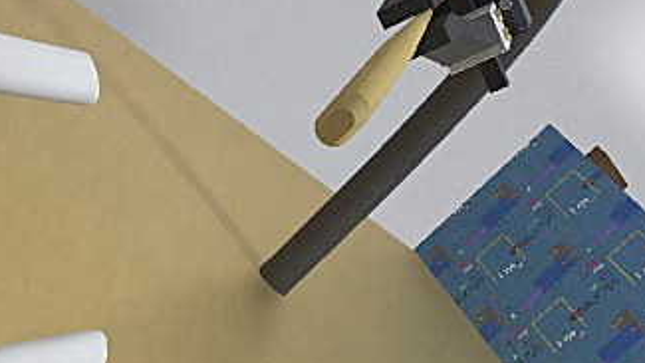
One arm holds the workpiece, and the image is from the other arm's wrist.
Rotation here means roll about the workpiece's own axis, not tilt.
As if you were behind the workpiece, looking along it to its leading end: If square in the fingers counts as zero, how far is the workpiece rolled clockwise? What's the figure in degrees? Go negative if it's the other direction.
19
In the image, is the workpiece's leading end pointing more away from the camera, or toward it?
Toward
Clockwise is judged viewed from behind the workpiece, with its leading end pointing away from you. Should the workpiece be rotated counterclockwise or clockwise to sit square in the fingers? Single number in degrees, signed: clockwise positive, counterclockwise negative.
-19
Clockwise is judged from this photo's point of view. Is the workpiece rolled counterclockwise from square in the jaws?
Yes
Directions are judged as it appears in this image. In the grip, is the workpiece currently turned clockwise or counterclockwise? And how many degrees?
19° counterclockwise
